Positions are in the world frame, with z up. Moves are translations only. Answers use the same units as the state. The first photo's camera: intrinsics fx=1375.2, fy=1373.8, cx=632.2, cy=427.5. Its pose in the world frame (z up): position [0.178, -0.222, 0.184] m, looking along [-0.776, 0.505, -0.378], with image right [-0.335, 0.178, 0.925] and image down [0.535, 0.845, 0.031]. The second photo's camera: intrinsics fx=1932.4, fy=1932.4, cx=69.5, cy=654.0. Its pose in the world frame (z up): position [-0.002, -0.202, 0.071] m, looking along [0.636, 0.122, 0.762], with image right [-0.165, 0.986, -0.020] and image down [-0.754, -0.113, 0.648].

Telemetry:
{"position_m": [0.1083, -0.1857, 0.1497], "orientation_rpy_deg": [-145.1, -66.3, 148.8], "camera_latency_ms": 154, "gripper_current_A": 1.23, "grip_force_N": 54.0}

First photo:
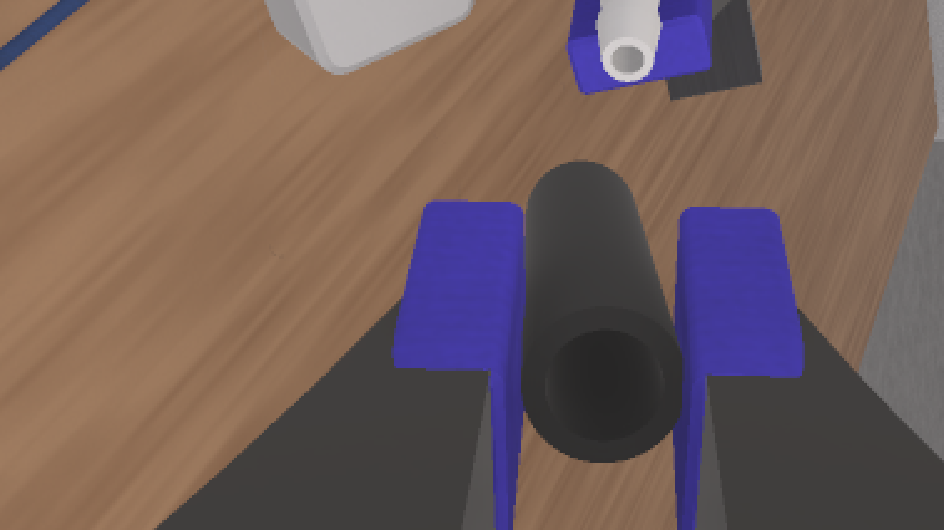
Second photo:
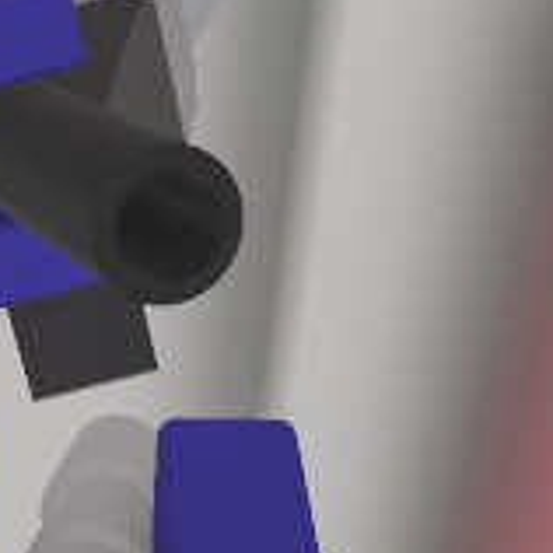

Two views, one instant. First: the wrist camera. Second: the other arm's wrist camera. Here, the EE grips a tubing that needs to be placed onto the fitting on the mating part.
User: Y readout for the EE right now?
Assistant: -0.1857 m
